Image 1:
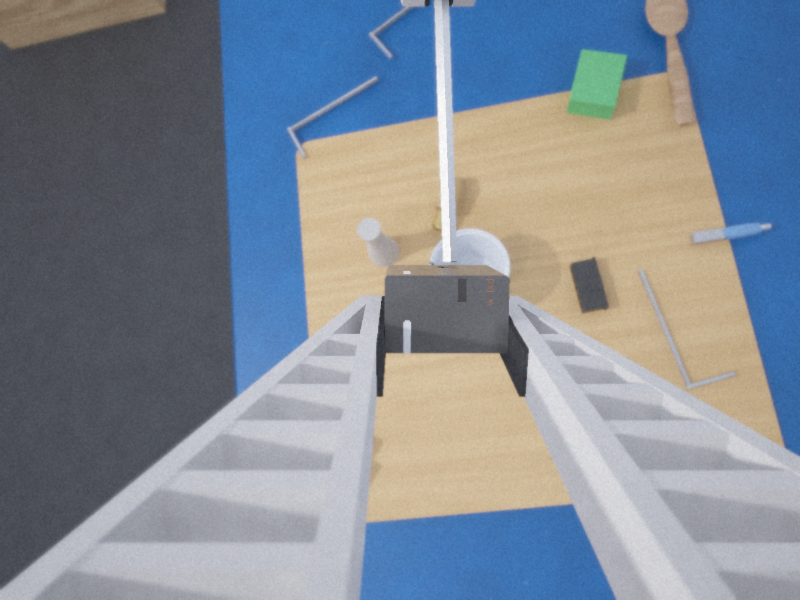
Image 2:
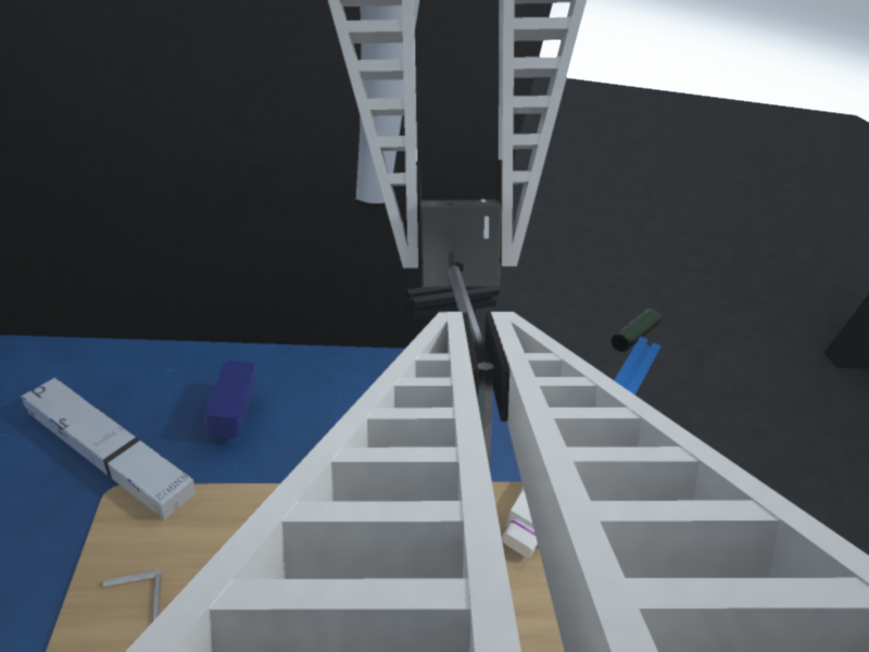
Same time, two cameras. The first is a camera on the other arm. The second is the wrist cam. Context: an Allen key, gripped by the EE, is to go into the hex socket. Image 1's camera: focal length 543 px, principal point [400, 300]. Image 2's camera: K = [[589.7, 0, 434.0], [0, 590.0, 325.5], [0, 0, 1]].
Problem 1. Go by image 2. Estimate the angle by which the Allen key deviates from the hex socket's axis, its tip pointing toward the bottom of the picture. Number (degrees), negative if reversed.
-2
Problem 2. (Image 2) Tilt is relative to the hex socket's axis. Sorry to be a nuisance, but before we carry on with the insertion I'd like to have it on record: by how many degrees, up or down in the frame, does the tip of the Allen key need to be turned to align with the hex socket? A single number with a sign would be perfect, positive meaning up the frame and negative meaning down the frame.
-2°
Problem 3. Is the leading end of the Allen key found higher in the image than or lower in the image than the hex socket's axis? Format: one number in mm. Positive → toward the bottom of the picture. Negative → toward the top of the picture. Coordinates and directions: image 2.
+0.5
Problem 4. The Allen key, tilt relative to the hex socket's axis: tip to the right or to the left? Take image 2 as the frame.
Left
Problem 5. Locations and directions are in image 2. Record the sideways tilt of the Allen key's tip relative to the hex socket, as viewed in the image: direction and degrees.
Left, 3°
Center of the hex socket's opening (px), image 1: [444, 267]
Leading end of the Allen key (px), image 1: [450, 261]
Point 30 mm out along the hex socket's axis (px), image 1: [445, 135]
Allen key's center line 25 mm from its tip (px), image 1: [446, 153]
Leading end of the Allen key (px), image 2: [453, 270]
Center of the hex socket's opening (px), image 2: [457, 267]
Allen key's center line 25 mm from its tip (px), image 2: [460, 293]
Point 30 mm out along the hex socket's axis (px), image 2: [462, 291]
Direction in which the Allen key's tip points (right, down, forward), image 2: [-0.05, -0.35, 0.94]
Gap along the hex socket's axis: 1.2 mm
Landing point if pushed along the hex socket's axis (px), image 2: [453, 269]
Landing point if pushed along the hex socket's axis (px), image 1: [450, 267]
